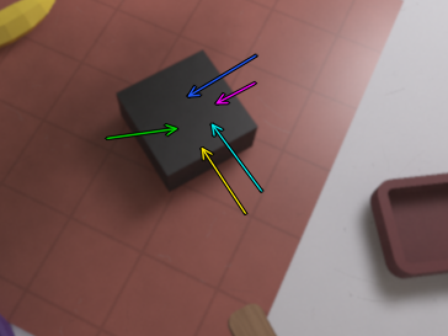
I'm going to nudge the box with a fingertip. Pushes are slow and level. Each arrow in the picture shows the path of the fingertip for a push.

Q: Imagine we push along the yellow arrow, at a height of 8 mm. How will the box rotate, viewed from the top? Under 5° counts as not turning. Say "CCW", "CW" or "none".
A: none
